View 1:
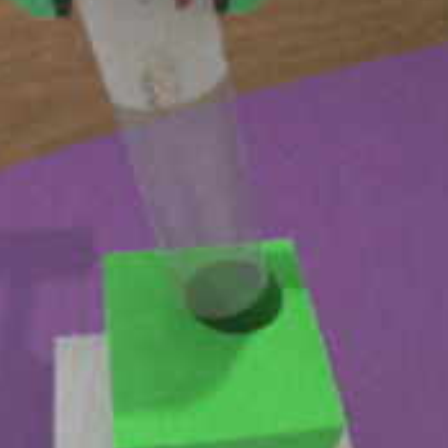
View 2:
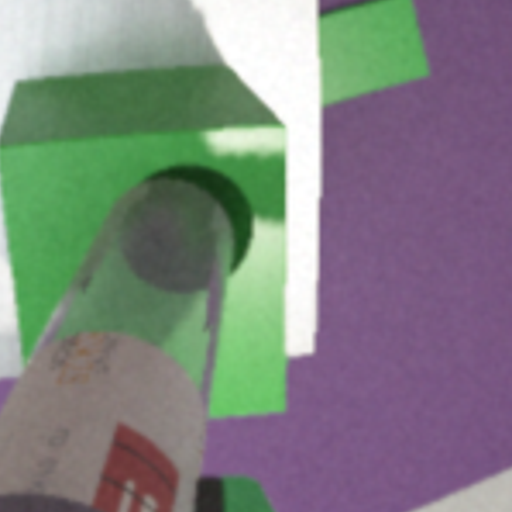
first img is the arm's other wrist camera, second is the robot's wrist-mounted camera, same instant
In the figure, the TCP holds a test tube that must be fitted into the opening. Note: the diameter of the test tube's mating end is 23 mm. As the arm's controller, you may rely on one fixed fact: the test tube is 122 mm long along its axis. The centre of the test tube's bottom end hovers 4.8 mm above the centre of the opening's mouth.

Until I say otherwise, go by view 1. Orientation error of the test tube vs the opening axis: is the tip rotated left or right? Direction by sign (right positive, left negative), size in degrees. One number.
12.0

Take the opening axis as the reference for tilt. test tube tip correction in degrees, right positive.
-12.0

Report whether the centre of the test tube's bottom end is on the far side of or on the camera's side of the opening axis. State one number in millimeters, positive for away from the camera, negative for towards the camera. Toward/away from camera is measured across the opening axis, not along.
-0.6

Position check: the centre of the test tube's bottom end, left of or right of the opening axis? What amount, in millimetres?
Left, 3.8 mm
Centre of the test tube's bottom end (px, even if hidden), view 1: (220, 283)
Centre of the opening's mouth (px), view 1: (234, 295)
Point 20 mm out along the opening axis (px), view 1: (240, 239)
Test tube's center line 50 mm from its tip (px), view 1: (178, 118)
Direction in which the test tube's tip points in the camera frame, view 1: [0.23, 0.67, 0.71]
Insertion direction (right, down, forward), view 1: [0.02, 0.68, 0.73]
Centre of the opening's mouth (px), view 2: (186, 230)
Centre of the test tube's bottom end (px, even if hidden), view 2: (167, 240)
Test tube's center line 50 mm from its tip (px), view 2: (122, 377)
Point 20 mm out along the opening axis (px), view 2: (200, 273)
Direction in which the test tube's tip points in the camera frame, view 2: [0.20, -0.50, 0.84]
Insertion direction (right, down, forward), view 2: [-0.01, -0.51, 0.86]
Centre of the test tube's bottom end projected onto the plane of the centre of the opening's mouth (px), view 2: (165, 230)
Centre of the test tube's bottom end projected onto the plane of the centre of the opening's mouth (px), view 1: (219, 296)

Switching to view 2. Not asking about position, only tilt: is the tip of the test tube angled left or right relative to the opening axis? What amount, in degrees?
Right, 11.5°

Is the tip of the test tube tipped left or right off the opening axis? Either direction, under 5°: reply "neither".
Right

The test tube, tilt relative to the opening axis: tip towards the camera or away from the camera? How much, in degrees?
Away, 4.0°

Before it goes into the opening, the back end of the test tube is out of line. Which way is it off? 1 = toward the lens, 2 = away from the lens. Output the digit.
1
